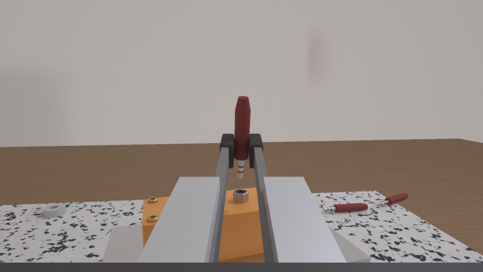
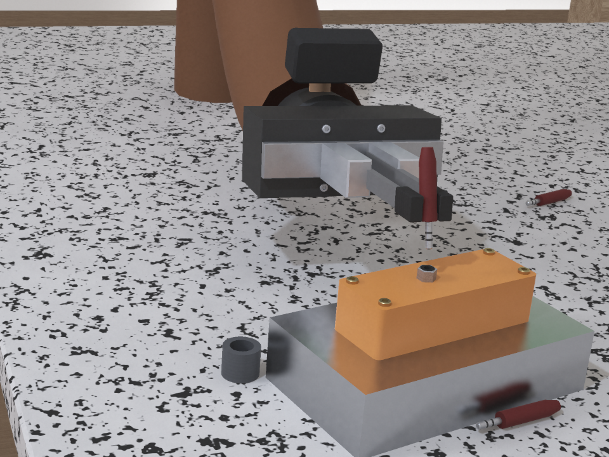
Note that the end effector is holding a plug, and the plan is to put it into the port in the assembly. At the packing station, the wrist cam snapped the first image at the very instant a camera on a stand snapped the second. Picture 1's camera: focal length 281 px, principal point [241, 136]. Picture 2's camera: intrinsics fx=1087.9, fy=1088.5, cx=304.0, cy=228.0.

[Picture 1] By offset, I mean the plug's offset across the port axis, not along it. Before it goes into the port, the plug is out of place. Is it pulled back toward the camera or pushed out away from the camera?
Pulled back

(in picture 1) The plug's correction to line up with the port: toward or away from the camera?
Away

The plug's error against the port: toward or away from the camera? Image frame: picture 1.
Toward

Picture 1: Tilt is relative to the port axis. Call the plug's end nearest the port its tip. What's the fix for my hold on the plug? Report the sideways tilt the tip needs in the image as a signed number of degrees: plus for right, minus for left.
1.9°

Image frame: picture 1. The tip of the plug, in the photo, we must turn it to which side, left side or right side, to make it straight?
right

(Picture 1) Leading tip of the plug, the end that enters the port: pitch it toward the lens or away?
Toward the lens

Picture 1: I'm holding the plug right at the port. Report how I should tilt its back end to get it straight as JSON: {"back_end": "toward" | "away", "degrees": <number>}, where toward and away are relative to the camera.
{"back_end": "away", "degrees": 15.1}
